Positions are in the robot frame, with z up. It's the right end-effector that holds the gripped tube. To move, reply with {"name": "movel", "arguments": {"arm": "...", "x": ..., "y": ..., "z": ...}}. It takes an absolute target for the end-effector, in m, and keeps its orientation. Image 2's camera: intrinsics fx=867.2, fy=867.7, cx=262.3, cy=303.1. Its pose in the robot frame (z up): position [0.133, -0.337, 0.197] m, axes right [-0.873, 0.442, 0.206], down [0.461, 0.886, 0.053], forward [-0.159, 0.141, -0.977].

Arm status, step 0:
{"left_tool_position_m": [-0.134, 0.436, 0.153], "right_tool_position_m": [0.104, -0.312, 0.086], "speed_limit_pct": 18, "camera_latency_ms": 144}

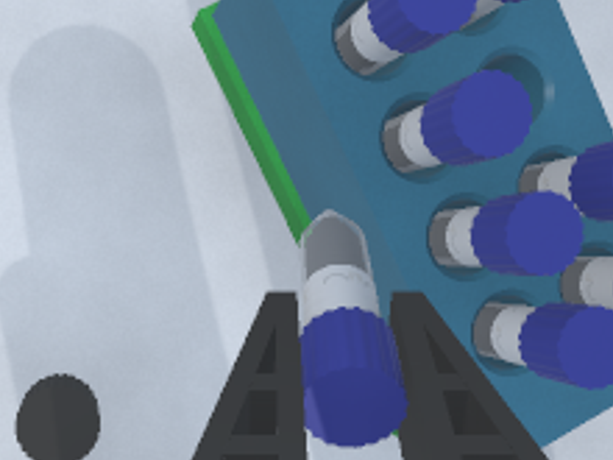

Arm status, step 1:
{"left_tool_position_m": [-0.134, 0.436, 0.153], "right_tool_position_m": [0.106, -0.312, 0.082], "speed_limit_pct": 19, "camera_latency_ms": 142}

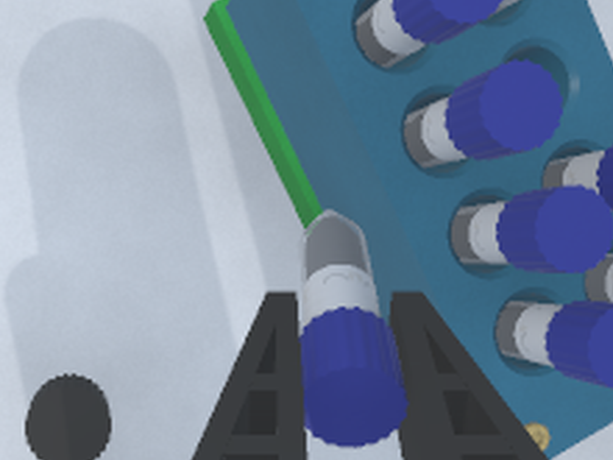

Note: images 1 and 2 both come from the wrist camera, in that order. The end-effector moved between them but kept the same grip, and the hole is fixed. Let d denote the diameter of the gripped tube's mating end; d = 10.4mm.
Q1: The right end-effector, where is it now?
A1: [0.106, -0.312, 0.082]
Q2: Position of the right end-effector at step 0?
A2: [0.104, -0.312, 0.086]
